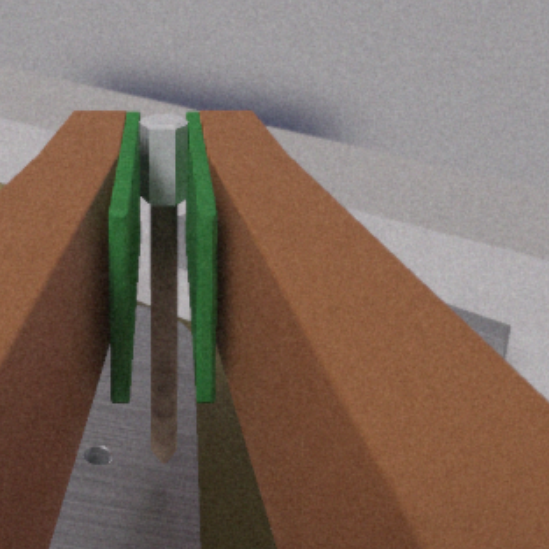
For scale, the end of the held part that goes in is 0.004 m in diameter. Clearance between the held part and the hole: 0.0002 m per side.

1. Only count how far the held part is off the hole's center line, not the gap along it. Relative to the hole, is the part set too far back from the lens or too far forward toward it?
Too far forward toward the lens, 1.2 mm.
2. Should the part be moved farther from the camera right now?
Yes
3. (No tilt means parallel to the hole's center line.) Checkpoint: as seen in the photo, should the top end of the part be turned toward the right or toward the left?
right
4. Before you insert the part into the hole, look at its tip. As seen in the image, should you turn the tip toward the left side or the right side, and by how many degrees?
The left side, 9 degrees
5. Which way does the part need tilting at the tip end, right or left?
Left
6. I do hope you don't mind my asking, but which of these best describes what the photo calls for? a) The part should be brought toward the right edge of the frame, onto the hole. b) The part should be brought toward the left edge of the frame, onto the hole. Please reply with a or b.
b
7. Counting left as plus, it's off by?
-10.2 mm
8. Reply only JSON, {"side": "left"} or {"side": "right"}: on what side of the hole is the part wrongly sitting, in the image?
{"side": "right"}
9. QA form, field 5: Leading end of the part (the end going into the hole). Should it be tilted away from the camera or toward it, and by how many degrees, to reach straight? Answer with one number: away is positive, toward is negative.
-6°
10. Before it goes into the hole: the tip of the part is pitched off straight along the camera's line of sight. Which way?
Away from the lens
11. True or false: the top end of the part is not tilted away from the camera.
True
